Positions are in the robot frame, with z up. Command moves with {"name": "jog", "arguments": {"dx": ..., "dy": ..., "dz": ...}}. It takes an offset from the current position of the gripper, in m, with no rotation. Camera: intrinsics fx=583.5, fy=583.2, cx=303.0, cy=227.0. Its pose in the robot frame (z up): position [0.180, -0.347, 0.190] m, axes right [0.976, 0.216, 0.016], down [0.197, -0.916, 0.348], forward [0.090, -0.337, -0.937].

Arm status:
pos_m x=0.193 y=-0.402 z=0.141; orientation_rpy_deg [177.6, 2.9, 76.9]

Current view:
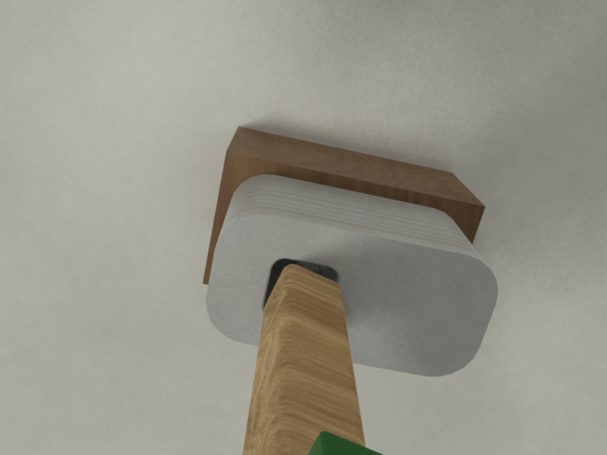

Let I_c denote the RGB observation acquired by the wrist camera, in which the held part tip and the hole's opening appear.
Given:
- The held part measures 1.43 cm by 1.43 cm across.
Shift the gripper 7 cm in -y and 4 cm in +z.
{"name": "jog", "arguments": {"dx": 0.000, "dy": -0.070, "dz": 0.040}}
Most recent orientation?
[177.6, 2.9, 76.9]
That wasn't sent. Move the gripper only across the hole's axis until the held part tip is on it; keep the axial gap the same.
{"name": "jog", "arguments": {"dx": -0.001, "dy": 0.001, "dz": 0.000}}
